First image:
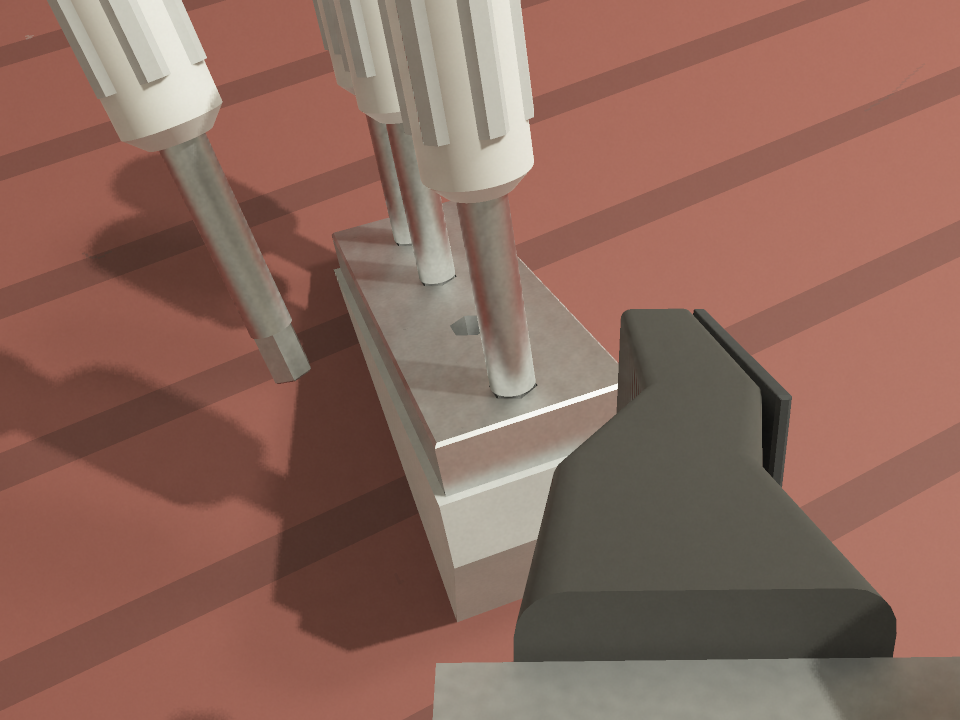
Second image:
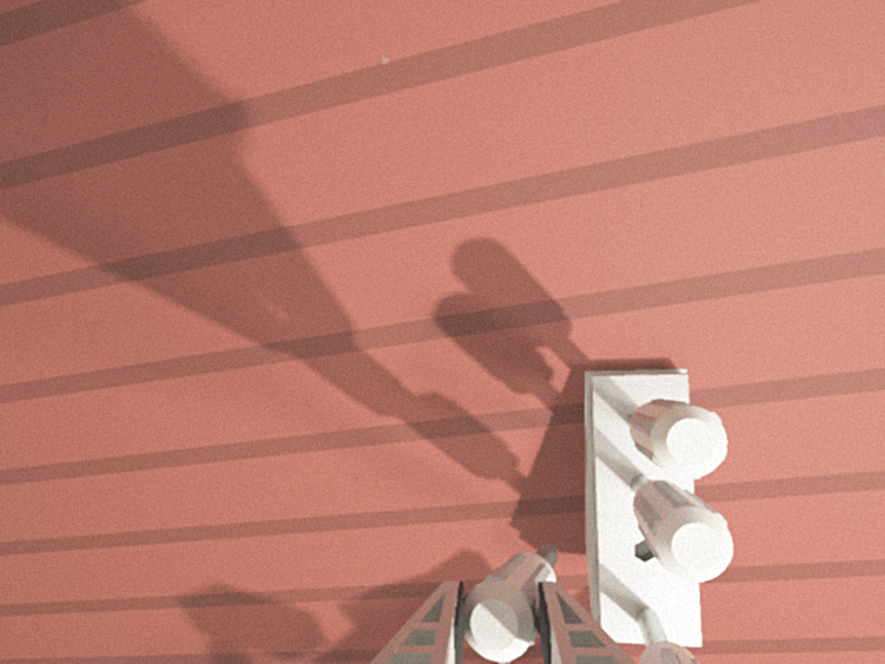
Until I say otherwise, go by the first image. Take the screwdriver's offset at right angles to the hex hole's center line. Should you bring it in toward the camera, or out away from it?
Out away from it
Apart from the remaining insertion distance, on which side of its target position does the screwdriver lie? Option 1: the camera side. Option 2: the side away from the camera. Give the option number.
1
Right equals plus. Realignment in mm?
34.7 mm
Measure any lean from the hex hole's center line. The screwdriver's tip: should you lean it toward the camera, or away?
away
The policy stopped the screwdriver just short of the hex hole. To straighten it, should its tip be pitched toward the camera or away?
Its tip should be pitched away from the camera.
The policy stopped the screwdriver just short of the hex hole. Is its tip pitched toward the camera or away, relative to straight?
Its tip is pitched toward the camera.
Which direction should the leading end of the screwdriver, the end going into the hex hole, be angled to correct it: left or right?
left
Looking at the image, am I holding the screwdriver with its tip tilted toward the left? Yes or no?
No
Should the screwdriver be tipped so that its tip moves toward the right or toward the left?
Its tip should move toward the left.
